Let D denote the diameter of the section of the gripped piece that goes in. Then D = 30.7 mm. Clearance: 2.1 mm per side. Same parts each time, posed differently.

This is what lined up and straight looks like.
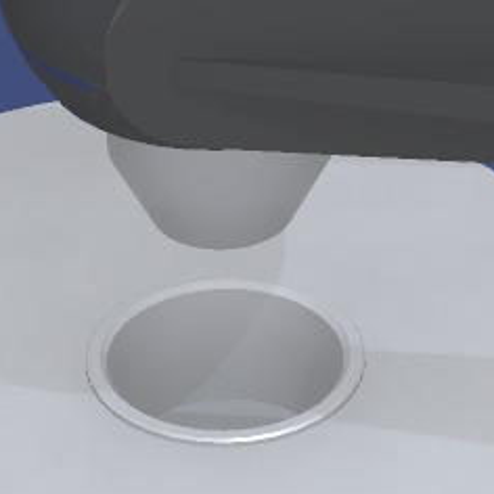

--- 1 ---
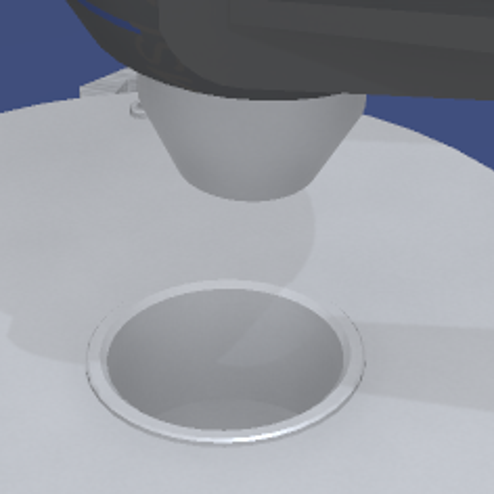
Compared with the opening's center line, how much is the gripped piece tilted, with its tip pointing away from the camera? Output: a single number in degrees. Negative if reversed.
1
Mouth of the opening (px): (224, 351)

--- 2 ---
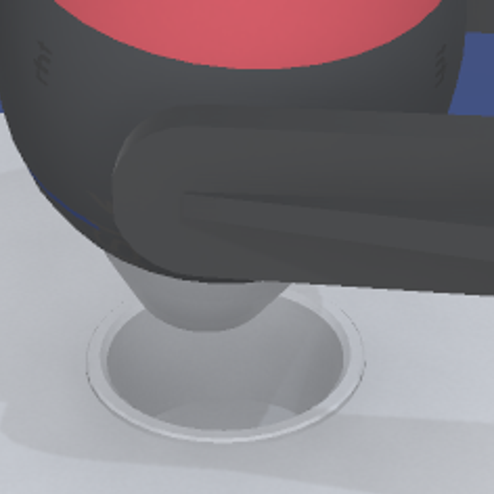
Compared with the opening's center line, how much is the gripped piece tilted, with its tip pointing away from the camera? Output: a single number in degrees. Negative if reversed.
11
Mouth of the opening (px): (224, 351)

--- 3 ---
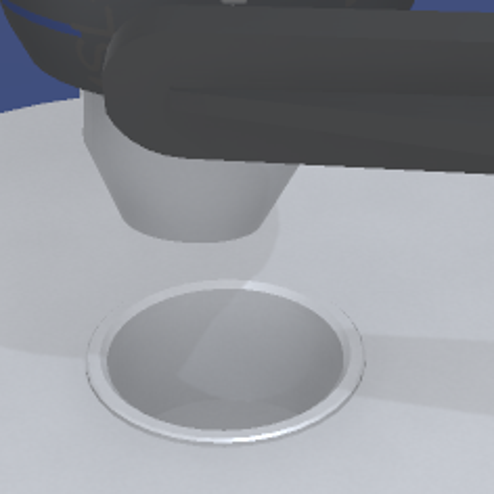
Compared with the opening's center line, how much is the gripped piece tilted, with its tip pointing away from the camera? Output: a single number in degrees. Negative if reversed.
-11
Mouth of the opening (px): (224, 351)

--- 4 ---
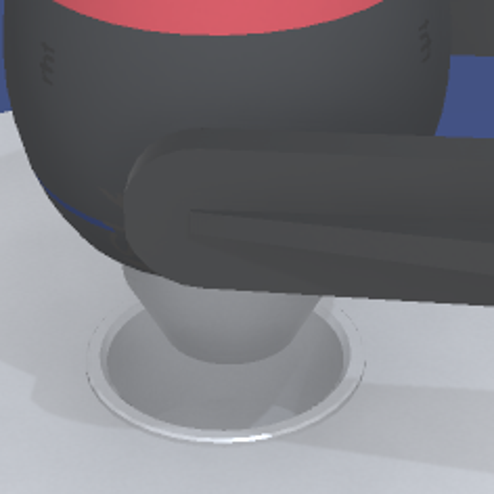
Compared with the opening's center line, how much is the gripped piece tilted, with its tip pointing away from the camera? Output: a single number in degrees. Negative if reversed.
0
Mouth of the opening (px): (224, 351)

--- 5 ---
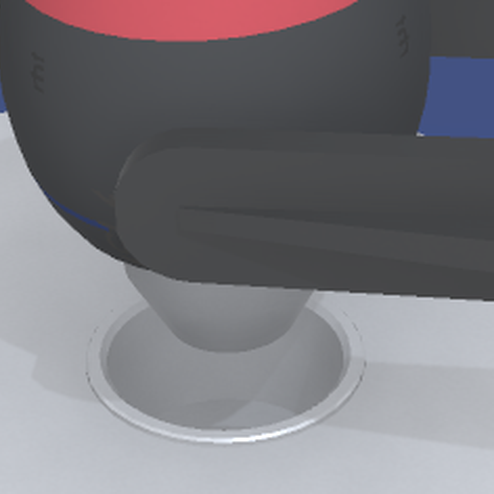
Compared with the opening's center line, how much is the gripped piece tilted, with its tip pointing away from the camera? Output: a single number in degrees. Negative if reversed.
1
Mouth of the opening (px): (224, 351)
